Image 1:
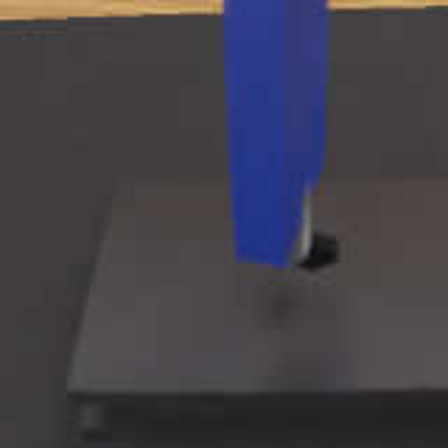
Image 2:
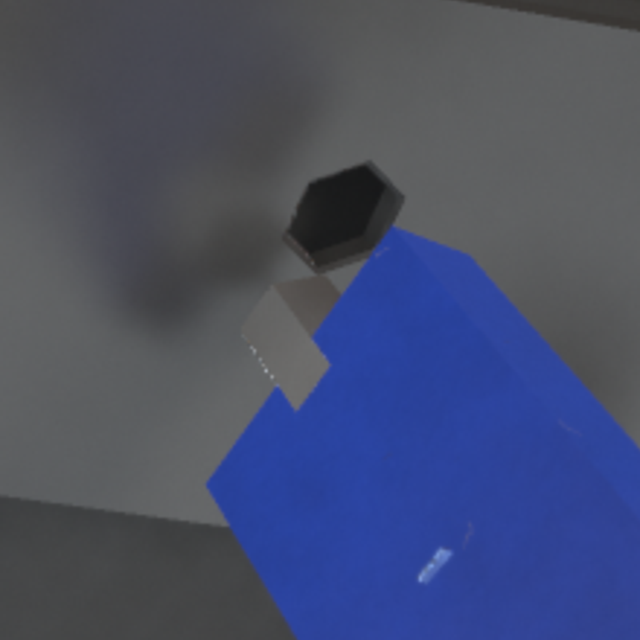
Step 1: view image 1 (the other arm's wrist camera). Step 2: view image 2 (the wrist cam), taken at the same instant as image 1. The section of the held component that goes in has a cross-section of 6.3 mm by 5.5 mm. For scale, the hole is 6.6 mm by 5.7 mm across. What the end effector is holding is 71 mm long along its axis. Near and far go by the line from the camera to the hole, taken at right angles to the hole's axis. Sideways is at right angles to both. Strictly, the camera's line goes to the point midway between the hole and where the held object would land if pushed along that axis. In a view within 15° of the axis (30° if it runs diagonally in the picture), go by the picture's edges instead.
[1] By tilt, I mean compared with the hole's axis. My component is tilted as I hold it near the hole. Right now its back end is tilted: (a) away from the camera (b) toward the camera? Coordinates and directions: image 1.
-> b
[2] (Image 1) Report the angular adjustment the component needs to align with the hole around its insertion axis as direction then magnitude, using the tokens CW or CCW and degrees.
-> CCW 12
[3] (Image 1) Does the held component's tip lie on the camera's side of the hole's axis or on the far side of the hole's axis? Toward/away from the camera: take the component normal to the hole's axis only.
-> camera's side
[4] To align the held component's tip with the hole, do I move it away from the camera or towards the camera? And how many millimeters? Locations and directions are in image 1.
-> away, 4.2 mm
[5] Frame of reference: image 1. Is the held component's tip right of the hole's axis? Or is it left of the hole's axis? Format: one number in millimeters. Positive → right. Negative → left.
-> -3.4
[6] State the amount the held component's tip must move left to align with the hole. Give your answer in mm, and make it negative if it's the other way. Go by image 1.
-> -3.4
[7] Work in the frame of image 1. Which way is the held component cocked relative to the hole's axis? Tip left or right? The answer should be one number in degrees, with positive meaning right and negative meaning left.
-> -4
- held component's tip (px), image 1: (283, 248)
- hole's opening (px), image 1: (313, 250)
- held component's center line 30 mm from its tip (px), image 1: (280, 25)
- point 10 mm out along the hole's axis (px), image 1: (306, 185)
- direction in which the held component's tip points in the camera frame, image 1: [-0.09, 0.79, 0.60]
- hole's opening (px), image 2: (343, 218)
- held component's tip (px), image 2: (291, 318)
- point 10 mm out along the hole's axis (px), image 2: (401, 292)
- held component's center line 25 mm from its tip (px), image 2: (467, 562)
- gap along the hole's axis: 4.8 mm
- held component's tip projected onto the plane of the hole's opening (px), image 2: (267, 283)
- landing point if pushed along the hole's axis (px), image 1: (286, 278)
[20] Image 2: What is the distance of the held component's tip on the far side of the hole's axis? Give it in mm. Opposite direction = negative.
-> +0.4
